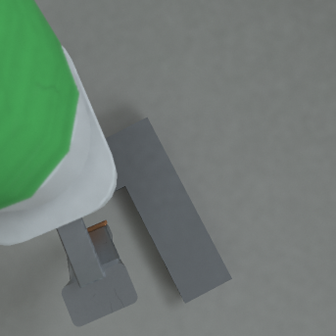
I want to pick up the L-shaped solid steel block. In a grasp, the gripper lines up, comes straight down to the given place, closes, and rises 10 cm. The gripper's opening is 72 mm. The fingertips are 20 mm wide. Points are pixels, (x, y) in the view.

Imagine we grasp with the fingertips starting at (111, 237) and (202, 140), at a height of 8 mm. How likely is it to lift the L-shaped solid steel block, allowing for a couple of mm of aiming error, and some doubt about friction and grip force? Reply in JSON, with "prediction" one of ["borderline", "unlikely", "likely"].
{"prediction": "likely"}
